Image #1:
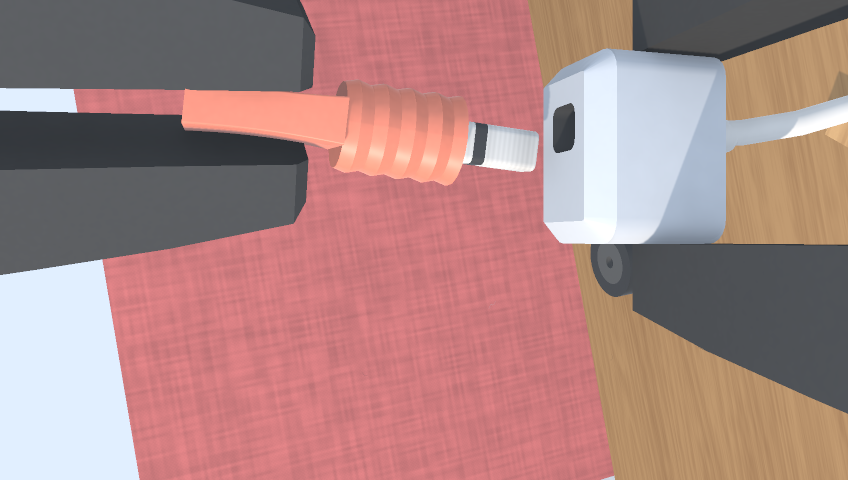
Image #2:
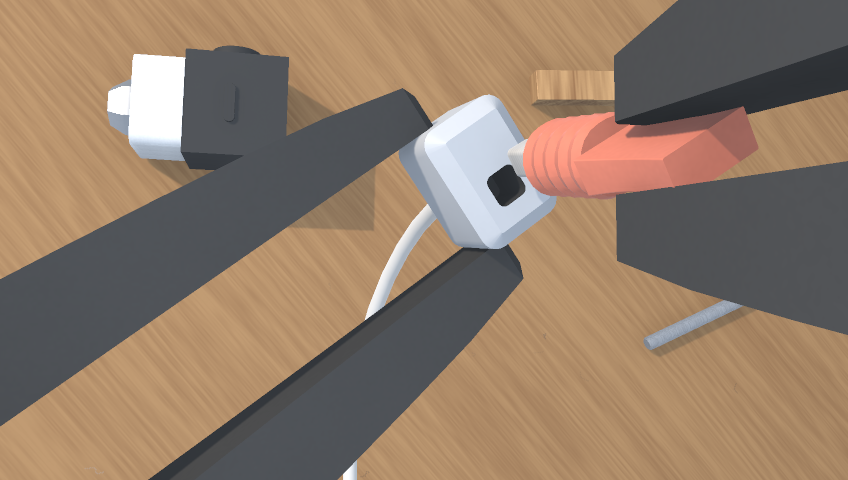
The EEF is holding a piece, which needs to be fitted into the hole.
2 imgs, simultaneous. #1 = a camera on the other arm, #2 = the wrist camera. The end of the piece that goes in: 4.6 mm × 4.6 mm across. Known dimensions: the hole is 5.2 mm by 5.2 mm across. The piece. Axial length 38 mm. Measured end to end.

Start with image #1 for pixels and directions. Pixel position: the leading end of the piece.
[529, 152]
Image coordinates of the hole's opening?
[563, 128]
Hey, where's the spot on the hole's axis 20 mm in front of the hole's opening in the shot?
[390, 120]
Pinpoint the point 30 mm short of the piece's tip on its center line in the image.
[267, 114]
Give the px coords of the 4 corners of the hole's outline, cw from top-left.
[552, 109], [574, 101], [574, 149], [552, 154]
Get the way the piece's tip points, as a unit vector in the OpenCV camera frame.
[0.95, 0.10, 0.29]
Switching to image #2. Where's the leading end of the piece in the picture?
[523, 157]
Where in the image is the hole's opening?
[506, 185]
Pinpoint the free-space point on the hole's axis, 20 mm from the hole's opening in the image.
[573, 176]
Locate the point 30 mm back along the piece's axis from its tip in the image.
[658, 154]
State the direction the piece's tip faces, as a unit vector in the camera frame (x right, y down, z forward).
[-0.37, -0.09, 0.93]
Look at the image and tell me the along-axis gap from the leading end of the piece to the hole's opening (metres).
0.003 m
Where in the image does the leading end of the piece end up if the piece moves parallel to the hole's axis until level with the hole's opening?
[516, 159]
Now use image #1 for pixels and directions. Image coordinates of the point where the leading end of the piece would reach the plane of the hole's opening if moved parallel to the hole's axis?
[549, 153]
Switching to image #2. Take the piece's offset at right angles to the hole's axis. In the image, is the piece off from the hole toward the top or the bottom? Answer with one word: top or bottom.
top
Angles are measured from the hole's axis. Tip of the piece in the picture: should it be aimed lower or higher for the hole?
lower
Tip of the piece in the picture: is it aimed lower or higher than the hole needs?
higher
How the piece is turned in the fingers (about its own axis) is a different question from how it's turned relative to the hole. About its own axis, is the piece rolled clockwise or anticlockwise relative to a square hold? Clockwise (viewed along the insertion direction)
anticlockwise
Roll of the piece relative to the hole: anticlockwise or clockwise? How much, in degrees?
clockwise, 4°
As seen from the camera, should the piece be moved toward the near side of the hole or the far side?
near
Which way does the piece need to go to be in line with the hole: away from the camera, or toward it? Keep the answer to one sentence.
It needs to go toward the camera.
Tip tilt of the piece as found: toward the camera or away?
As found, the tip is tilted 3° toward the camera.
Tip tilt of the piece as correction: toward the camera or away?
As correction, the tip should be tilted 3° away from the camera.
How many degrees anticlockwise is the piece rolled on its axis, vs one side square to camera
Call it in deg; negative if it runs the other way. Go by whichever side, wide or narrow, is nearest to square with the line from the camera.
27
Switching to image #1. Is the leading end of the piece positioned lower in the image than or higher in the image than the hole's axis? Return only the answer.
lower
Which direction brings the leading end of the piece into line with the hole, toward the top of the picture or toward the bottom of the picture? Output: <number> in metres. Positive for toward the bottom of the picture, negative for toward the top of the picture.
-0.003
